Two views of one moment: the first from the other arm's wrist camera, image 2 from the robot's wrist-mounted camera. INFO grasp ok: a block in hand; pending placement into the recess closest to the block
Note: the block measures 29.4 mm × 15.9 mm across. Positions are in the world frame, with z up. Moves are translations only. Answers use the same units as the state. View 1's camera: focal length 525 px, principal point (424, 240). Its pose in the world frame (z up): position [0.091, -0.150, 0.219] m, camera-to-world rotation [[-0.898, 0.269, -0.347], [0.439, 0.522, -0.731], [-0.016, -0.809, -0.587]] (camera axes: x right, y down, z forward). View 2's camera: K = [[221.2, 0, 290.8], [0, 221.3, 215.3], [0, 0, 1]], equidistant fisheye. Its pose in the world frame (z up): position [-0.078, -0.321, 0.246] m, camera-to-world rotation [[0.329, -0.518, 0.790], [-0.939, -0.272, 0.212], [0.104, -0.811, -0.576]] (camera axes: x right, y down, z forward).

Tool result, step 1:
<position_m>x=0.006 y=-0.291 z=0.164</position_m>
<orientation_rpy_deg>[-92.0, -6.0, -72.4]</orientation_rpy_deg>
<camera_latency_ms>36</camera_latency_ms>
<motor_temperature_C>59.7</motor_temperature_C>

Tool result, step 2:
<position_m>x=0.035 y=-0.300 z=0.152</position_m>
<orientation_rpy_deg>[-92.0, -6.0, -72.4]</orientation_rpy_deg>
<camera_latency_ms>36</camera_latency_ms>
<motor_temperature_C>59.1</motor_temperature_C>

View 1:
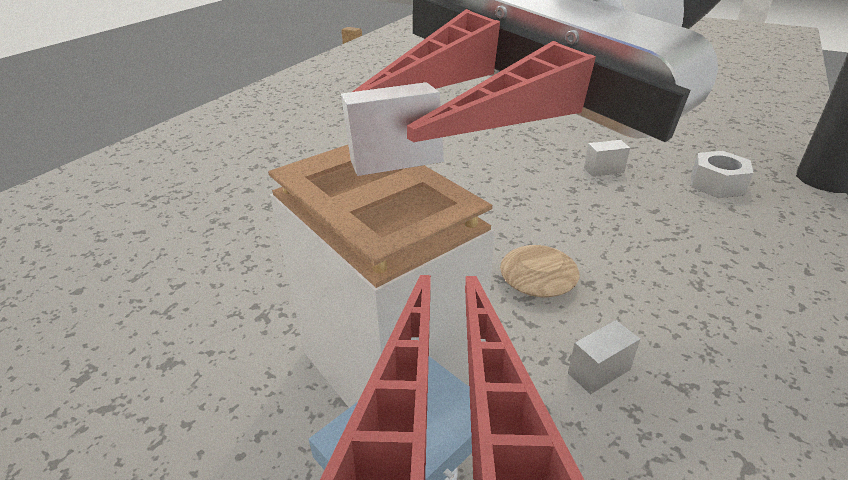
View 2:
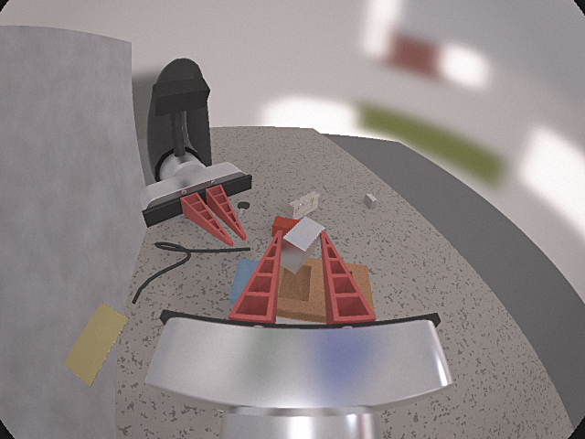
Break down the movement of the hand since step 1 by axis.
x=0.029 y=-0.009 z=-0.012

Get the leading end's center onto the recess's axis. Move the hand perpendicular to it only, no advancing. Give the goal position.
x=0.031 y=-0.304 z=0.152
